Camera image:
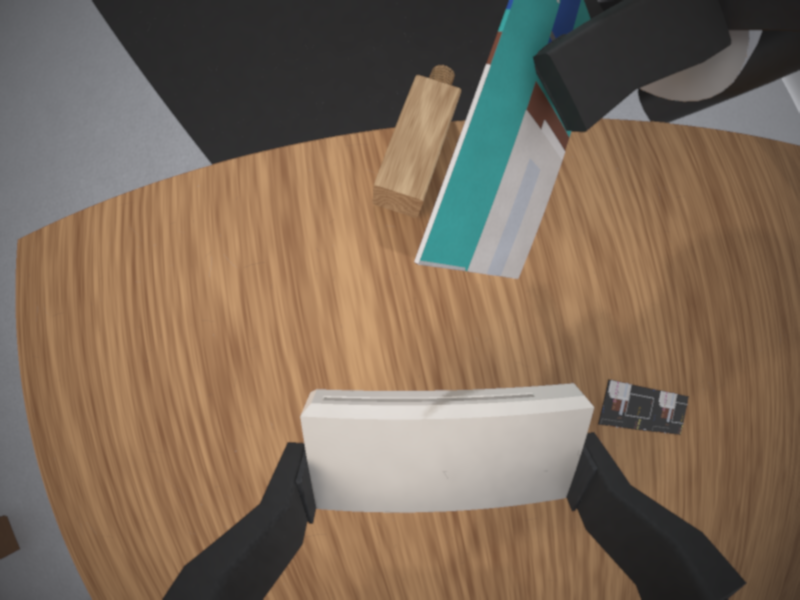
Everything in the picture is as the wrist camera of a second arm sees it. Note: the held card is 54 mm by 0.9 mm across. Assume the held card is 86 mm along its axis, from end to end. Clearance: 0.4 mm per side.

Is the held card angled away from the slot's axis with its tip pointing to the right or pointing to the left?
left

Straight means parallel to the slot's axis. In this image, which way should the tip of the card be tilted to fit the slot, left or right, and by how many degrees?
Right, 19.1 degrees

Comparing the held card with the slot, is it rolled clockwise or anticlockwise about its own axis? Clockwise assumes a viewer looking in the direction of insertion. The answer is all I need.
anticlockwise

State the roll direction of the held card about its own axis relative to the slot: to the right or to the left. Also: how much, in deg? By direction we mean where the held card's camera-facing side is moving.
right, 49.8 degrees

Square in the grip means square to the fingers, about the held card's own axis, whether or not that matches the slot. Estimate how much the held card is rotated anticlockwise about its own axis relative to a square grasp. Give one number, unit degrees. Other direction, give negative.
29.1

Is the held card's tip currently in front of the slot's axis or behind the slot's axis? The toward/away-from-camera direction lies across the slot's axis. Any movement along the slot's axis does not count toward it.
behind
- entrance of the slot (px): (431, 399)
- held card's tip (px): (480, 273)
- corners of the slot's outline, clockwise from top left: (326, 396), (530, 393), (532, 396), (325, 399)
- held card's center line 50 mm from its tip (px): (547, 86)
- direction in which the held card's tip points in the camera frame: [-0.33, 0.91, 0.23]
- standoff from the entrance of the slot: 31.4 mm
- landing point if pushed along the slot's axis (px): (471, 388)
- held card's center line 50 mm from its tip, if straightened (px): (481, 67)
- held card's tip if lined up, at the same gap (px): (435, 277)
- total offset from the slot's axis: 12.3 mm
